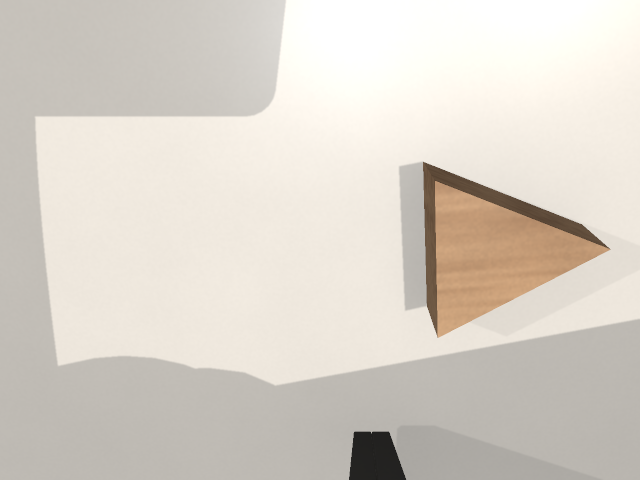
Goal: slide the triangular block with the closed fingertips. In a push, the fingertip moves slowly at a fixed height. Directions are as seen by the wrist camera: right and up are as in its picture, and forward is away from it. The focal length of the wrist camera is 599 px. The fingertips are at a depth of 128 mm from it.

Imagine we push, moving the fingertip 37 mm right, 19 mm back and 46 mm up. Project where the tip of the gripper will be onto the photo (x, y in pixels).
[582, 244]

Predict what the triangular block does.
It slides, and turns counterclockwise by about 15° (seen from above).

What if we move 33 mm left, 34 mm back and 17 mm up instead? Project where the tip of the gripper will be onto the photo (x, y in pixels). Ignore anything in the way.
[180, 428]
